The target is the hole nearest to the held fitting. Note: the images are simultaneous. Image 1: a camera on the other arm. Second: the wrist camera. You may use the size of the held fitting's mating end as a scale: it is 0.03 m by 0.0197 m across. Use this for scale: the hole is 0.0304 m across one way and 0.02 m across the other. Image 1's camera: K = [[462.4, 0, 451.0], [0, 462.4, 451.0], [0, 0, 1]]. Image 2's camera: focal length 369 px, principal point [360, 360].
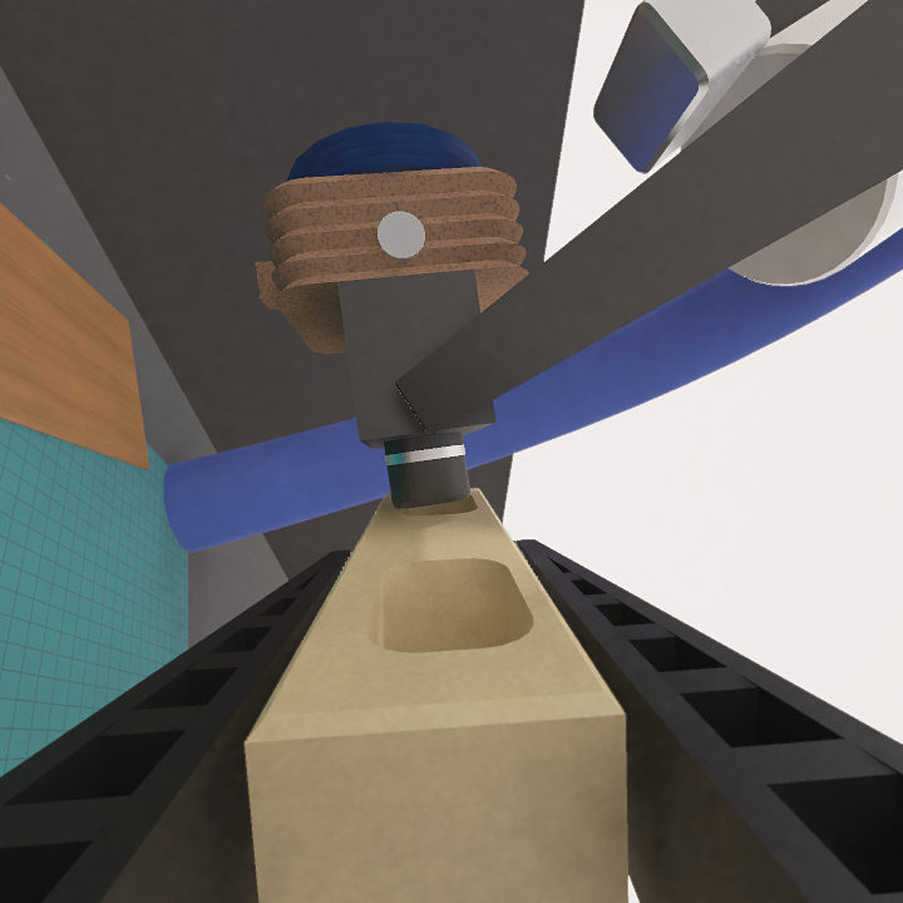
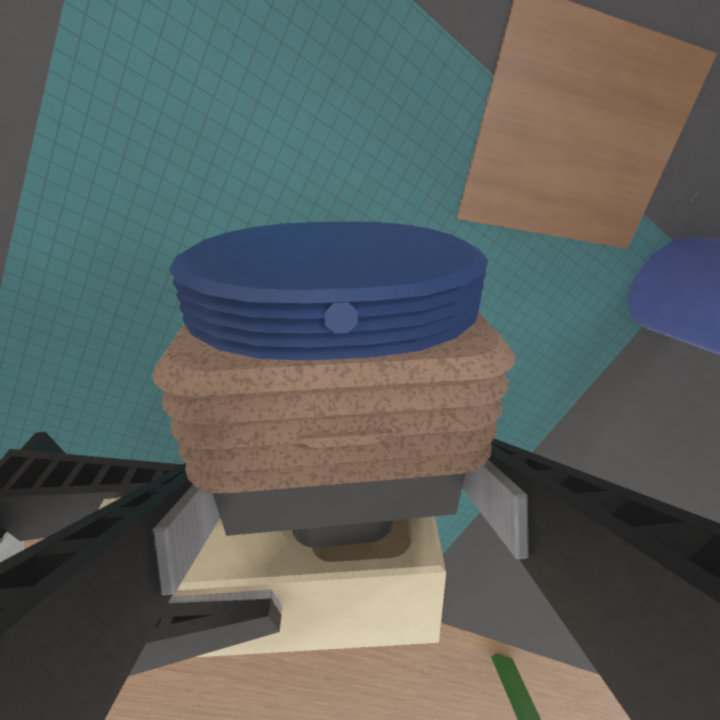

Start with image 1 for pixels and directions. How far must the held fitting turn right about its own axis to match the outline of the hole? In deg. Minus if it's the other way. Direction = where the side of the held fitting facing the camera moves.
-5
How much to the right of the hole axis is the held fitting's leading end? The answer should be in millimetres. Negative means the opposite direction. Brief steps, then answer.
Tip at [429, 500], hole at [439, 502]
Gap along the axis ≈ 2.0 mm
Pushed straight in, it lands at [430, 507]
Its miss has a component of 9.0 px left
Scale that way ≈ 3.67 px/mm
Offset = 9.0 / 3.67 = 2.5 mm
So: -2.5
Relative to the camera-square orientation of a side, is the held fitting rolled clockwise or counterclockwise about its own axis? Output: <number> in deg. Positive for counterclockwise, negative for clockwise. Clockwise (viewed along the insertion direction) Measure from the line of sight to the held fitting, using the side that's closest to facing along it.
+4
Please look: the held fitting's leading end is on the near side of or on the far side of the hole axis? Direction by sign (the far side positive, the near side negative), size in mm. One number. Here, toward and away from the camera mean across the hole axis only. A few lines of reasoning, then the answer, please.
Image 1: tip at [429, 500], hole at [439, 502]
Image 2: tip at [342, 516], hole at [360, 526]
Let g be the gap along the axis, d the offset away from image 1's camera, and s the offset to the right in image 1
s ≈ -2.5 mm
In image 1 it looks 0.9 mm out along the axis: 0.98 g + 0.19 d = 0.9
In image 2 it looks -5.1 mm across the axis (right is positive): 0.99 d - 0.13 s = -5.1
Solving: g = 2.0 mm, d = -5.5 mm
So: -5.5
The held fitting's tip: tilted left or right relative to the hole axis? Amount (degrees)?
5° right
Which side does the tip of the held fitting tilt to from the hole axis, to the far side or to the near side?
Near side
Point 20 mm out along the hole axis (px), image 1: [435, 431]
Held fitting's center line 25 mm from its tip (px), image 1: [416, 407]
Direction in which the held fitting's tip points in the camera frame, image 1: [0.14, 0.99, -0.01]
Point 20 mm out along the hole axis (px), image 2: [354, 487]
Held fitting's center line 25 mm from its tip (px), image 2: [340, 458]
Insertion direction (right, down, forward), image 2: [0.09, 0.80, 0.60]
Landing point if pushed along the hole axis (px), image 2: [343, 519]
